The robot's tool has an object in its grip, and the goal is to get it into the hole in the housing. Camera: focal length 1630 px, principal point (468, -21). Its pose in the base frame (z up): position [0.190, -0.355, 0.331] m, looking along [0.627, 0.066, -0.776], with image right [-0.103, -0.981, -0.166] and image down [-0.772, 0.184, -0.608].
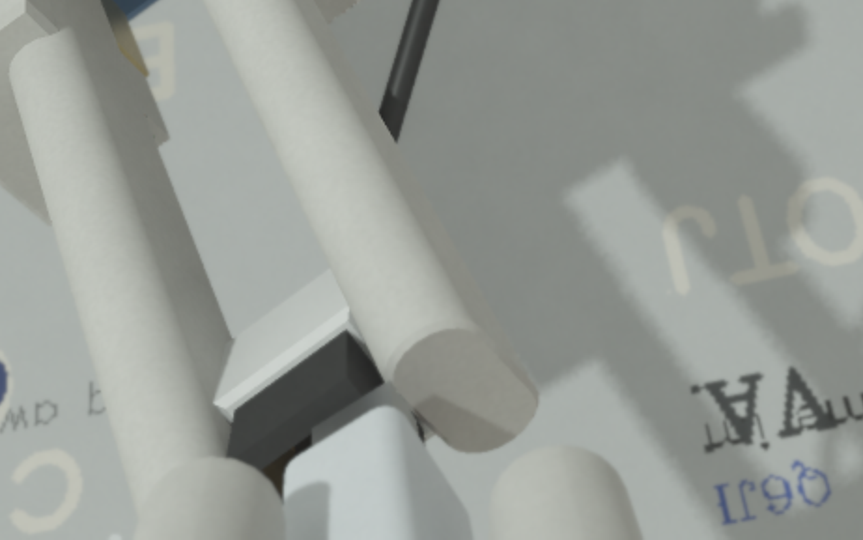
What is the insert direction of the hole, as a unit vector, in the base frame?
[0.72, 0.12, -0.69]
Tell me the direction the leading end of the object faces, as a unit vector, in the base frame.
[0.73, 0.13, -0.67]
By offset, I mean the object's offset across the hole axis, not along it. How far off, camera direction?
3.6 mm too close to the camera.
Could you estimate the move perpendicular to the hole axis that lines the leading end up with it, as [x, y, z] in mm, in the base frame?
[-2.4, 4.5, -1.7]
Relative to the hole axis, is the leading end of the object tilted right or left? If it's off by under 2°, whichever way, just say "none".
none
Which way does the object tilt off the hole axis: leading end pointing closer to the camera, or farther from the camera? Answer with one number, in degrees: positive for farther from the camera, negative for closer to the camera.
-1
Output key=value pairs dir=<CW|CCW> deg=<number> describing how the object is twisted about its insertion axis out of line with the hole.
dir=CW deg=4
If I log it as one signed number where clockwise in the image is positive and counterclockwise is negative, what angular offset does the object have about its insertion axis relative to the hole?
4°
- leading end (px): (372, 436)
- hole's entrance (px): (328, 475)
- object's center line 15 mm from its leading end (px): (379, 513)
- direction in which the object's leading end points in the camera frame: [-0.09, -0.13, 0.99]
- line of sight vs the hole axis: 23°
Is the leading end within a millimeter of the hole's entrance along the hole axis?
yes
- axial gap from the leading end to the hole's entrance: 0.5 mm
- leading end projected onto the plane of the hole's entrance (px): (372, 434)
